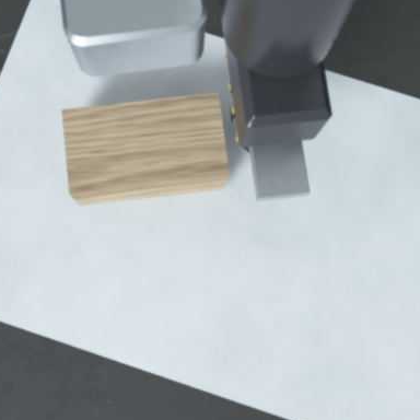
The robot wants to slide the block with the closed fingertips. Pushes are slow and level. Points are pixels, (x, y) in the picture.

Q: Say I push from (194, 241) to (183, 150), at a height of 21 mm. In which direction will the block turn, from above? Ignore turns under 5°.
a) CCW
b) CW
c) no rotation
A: a
